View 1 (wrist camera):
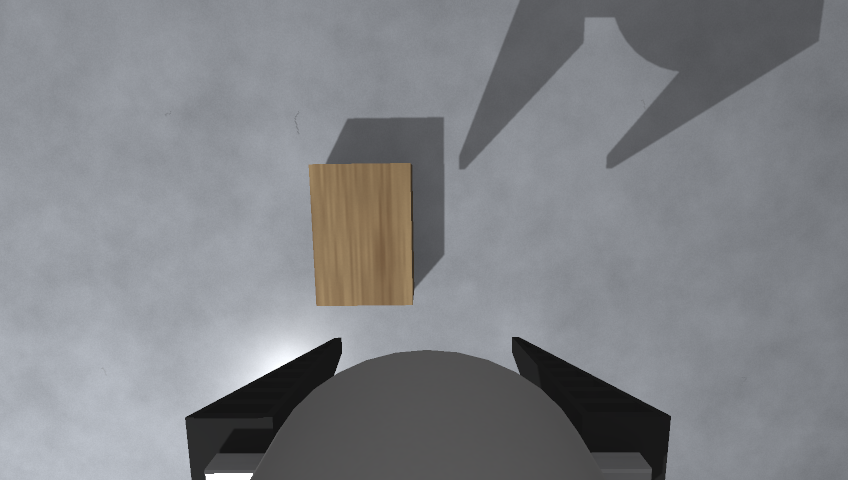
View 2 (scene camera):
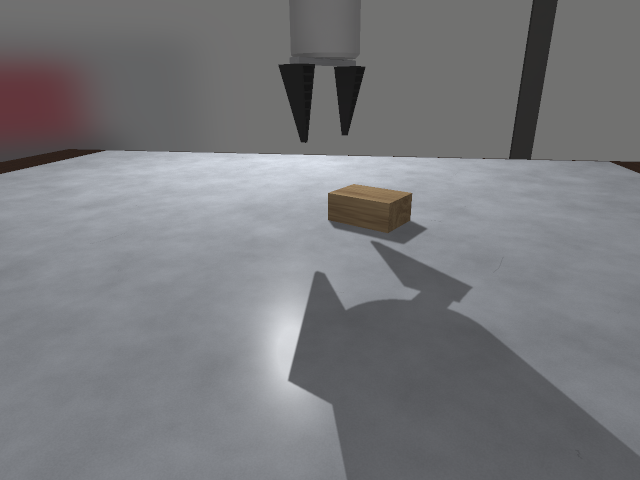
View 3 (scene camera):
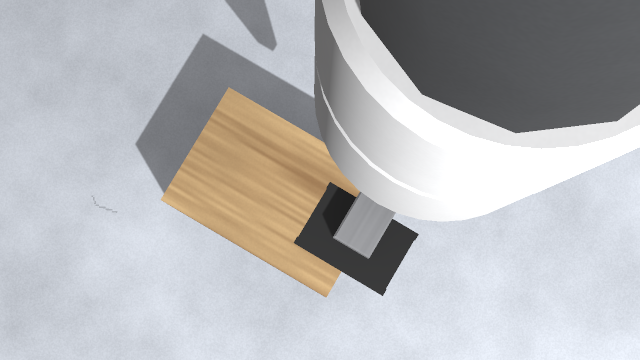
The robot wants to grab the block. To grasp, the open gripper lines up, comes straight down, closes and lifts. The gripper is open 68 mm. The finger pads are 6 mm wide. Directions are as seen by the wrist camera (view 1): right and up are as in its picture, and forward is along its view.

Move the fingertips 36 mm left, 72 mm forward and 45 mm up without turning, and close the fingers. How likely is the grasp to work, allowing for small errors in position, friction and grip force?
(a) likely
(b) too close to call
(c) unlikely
a

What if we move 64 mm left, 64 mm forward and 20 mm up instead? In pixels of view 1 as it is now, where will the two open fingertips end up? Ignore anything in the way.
[251, 278] and [372, 278]

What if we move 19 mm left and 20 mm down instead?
[293, 396] and [463, 395]

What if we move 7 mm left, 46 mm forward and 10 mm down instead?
[347, 341] and [479, 341]

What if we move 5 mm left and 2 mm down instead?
[330, 349] and [500, 348]

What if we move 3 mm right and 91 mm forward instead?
[377, 306] and [485, 306]

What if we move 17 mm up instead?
[341, 301] and [512, 301]

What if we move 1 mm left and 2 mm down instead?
[339, 349] and [509, 349]
